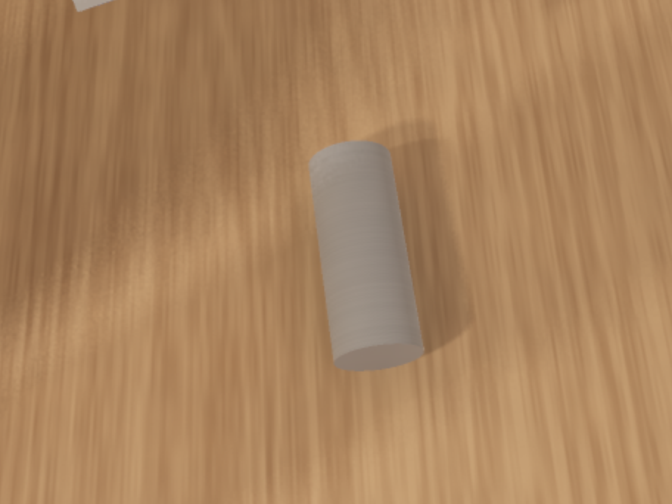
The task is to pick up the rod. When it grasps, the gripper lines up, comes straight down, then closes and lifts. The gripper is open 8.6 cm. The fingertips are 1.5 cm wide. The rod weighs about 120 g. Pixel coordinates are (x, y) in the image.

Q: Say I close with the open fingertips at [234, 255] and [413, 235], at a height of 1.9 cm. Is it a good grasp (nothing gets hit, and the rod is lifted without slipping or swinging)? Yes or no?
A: Yes
